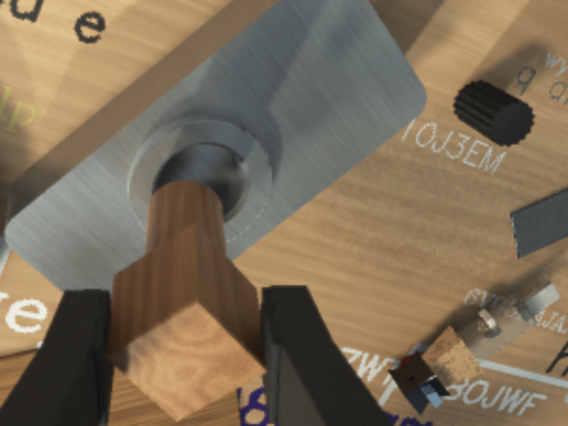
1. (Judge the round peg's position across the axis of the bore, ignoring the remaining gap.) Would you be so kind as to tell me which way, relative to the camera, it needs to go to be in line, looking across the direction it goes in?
Toward the camera

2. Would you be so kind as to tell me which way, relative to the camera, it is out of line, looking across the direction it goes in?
Away from the camera

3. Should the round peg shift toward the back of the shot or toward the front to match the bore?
Toward the front

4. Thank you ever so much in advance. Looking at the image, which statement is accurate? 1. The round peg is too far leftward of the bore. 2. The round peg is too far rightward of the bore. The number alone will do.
1

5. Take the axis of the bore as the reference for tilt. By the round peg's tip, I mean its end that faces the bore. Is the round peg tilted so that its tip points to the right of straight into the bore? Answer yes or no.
yes
